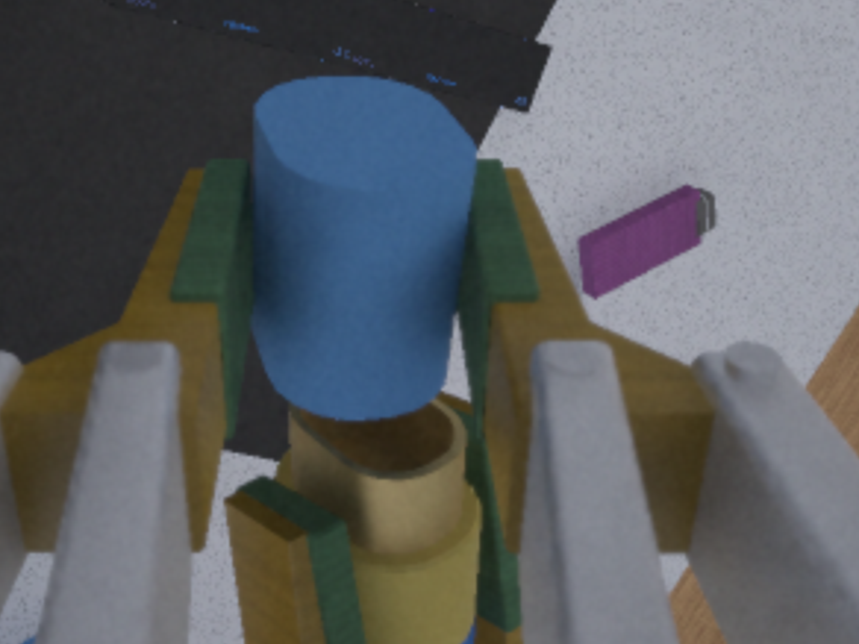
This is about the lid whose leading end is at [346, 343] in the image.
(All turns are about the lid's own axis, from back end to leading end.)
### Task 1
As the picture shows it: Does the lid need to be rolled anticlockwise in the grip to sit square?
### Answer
no
